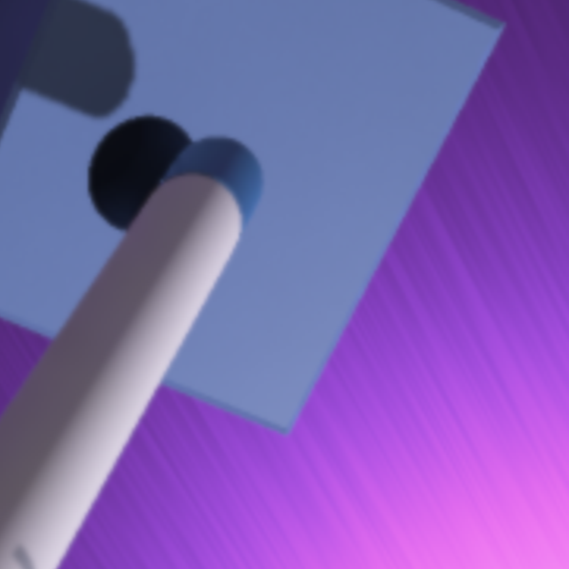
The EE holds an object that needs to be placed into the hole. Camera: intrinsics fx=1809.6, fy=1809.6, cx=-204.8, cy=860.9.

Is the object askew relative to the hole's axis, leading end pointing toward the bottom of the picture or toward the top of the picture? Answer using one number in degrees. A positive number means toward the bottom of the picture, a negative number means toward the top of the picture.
-12
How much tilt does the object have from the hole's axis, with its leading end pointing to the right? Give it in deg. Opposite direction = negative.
22
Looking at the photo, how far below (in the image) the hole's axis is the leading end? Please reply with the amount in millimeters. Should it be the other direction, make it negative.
-1.6
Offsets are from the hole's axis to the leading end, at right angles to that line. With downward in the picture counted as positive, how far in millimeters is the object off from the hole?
-1.6 mm
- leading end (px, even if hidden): [217, 180]
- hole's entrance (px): [143, 175]
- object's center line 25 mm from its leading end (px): [166, 265]
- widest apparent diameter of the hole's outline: 121 px
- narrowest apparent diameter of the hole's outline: 108 px
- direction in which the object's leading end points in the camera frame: [0.37, -0.61, 0.70]
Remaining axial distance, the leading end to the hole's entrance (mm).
Hard to tell when looking along the axis: roughly 2 to 26 mm. A side view would settle it.
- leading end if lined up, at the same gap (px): [168, 195]
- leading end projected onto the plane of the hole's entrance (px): [189, 161]
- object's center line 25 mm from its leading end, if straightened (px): [269, 216]
